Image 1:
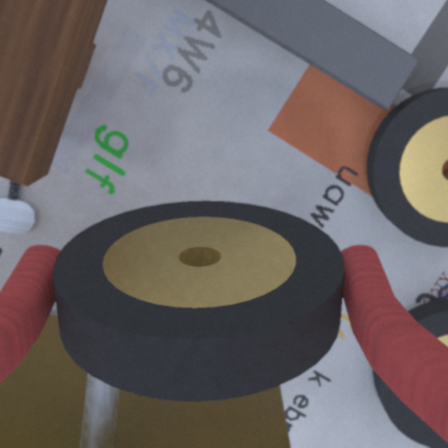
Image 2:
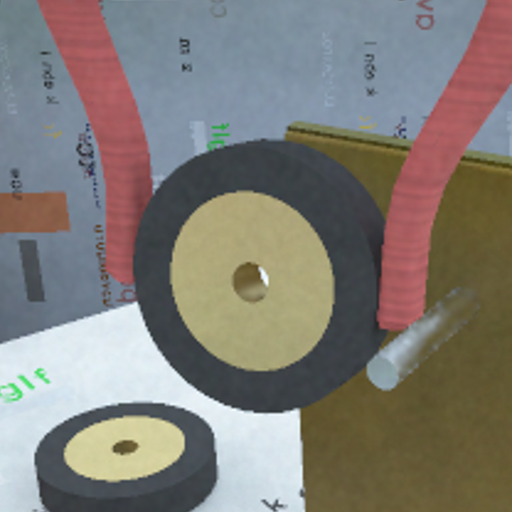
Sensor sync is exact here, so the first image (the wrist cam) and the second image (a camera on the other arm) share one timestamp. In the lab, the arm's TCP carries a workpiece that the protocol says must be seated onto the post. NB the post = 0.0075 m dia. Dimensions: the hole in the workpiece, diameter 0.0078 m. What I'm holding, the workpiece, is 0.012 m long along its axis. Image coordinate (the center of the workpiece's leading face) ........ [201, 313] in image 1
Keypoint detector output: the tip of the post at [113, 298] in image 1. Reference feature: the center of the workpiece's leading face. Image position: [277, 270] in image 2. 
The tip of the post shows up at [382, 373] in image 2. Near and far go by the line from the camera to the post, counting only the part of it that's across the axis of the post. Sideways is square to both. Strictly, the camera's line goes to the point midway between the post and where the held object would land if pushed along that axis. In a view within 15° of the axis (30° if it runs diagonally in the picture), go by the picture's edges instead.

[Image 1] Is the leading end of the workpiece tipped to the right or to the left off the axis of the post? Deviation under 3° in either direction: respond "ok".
right
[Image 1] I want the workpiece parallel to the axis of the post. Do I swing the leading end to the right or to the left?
left
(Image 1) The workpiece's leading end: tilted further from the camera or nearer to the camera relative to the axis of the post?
further
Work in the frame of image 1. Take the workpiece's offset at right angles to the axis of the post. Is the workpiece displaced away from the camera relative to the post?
No
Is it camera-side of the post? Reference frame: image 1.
Yes.
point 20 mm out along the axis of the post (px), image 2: [330, 417]
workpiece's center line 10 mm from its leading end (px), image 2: [255, 280]
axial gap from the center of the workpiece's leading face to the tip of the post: 7.2 mm
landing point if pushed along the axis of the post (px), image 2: [297, 257]
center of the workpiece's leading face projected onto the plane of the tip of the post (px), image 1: [196, 348]
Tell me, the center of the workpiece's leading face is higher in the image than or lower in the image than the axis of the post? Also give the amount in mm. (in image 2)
higher, 28.9 mm
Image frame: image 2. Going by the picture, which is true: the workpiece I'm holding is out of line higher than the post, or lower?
higher
